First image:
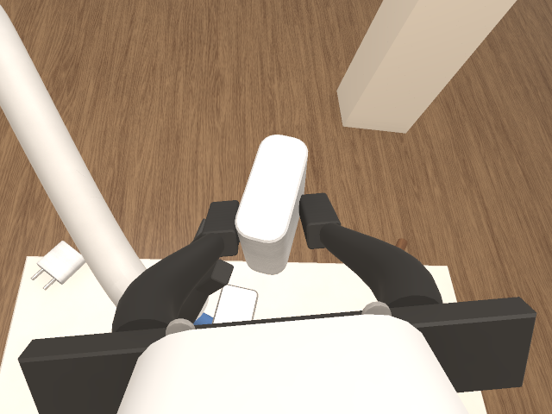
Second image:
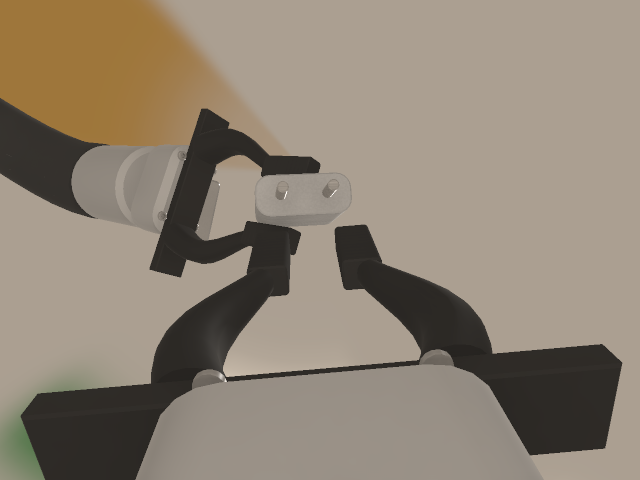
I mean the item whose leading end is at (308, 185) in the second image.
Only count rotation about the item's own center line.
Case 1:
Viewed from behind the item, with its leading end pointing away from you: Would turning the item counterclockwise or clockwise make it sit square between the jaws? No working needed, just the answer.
Counterclockwise
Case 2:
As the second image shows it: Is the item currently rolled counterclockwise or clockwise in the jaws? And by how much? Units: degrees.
Counterclockwise, 20°
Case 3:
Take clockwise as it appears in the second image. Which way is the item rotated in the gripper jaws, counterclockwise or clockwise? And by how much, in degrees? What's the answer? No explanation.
Counterclockwise, 20°
